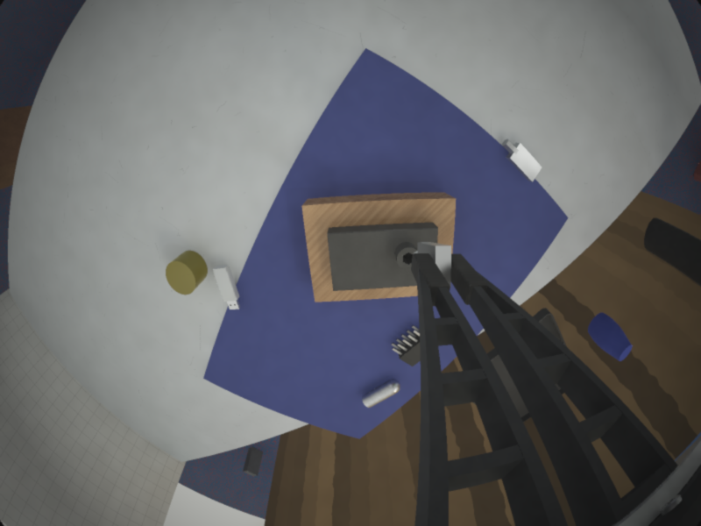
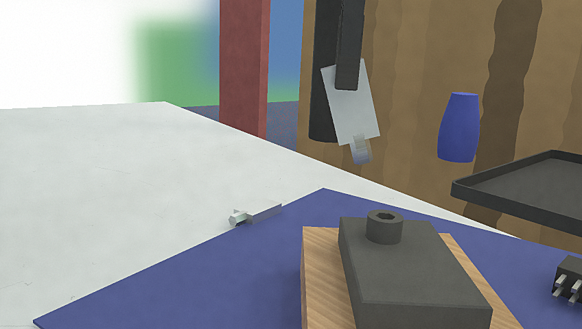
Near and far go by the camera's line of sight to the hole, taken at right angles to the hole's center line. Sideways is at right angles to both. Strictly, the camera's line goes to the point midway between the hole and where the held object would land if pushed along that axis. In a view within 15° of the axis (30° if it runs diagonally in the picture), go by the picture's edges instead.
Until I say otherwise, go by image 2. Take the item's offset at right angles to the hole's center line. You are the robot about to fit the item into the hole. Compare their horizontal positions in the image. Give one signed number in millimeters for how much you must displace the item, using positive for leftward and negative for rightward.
-12.9 mm
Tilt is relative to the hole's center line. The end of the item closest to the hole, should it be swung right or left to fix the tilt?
It should be swung left.
